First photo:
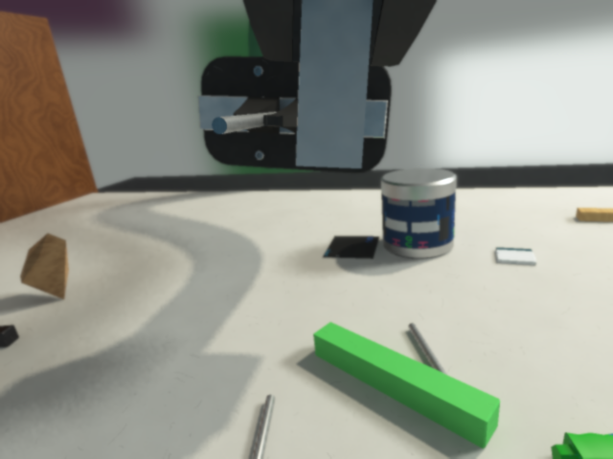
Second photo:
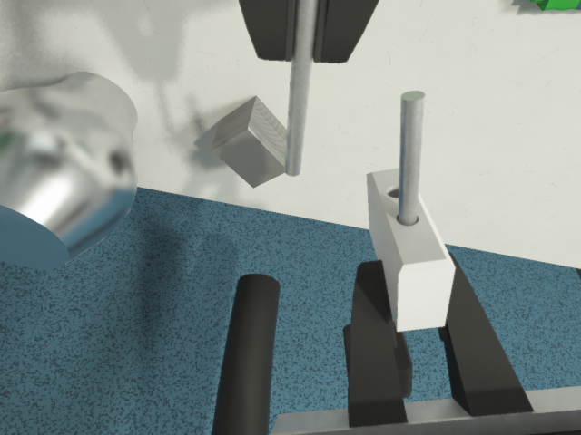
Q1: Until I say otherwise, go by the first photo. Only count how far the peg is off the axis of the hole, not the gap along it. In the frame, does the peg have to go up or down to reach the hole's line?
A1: It has to go up in the frame.

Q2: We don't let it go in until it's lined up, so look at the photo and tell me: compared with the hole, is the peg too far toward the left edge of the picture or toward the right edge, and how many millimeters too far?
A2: Toward the left edge, 30.9 mm

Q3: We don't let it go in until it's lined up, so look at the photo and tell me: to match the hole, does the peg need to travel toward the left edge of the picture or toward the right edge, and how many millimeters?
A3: Toward the right edge, 30.9 mm

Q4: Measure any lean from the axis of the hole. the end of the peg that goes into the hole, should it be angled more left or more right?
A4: right

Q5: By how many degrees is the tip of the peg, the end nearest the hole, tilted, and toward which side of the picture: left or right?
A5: 13.8° to the left

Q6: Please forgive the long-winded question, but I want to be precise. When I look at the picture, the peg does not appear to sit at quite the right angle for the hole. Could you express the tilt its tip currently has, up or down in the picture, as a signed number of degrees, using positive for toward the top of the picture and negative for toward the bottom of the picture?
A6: -7.2°

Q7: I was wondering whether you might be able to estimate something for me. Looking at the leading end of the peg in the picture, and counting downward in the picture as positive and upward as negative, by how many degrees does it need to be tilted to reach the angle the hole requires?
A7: -7.2°

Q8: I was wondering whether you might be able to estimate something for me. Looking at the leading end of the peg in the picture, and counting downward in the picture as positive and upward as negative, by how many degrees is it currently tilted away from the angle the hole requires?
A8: +7.2°
